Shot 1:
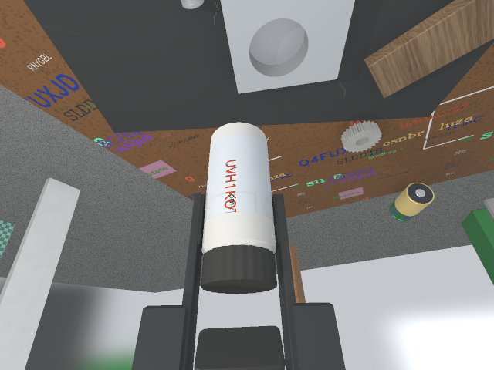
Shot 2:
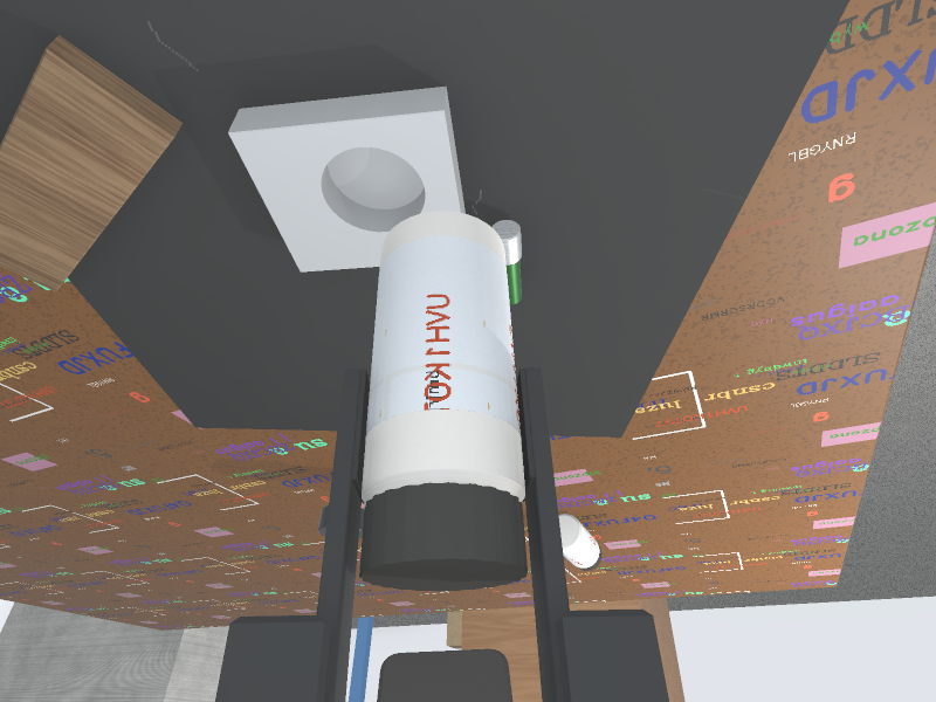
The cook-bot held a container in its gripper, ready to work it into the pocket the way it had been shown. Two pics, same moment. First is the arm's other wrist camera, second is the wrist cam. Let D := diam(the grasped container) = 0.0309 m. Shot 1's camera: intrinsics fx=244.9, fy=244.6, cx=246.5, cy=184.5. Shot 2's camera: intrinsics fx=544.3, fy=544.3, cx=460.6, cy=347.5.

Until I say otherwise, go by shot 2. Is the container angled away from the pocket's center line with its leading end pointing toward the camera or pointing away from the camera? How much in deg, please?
Toward, 2.4°

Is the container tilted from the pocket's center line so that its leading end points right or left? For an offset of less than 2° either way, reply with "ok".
Left

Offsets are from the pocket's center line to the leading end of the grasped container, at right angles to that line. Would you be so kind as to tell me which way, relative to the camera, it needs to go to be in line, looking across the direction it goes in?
Away from the camera

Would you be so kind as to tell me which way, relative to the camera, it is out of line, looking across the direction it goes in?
Toward the camera
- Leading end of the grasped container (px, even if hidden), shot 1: (238, 140)
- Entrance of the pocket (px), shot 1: (278, 50)
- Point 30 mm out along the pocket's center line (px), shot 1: (285, 84)
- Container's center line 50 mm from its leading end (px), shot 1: (239, 223)
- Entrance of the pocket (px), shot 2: (373, 192)
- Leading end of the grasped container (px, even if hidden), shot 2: (443, 251)
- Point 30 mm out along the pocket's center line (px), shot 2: (361, 256)
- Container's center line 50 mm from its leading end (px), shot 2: (443, 435)
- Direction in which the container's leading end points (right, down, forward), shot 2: [-0.02, -0.84, 0.54]
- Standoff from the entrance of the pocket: 49 mm
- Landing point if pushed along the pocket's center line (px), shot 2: (450, 138)
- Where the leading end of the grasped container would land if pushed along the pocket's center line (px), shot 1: (235, 83)

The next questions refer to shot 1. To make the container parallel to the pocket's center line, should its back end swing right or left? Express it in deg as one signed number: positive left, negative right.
-2.2

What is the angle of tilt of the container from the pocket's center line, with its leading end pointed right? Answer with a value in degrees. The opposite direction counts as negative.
2.2
